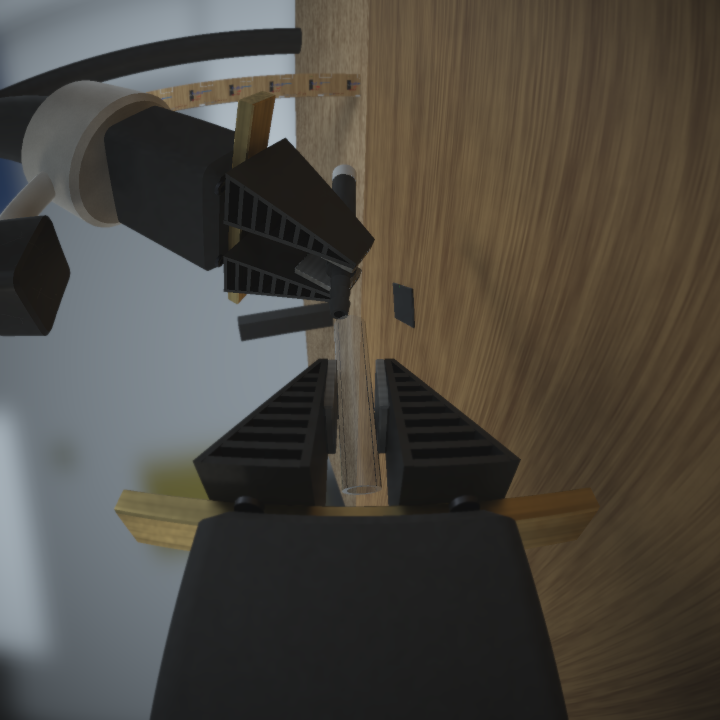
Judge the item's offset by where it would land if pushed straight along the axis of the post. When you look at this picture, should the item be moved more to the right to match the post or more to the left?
left

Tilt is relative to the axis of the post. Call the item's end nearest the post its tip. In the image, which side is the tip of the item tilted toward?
Left

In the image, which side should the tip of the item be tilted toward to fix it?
Right

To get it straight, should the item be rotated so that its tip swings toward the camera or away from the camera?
Toward the camera

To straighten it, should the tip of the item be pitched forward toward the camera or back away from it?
The tip should be pitched forward toward the camera.

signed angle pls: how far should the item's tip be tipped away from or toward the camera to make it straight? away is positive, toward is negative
-2.1°
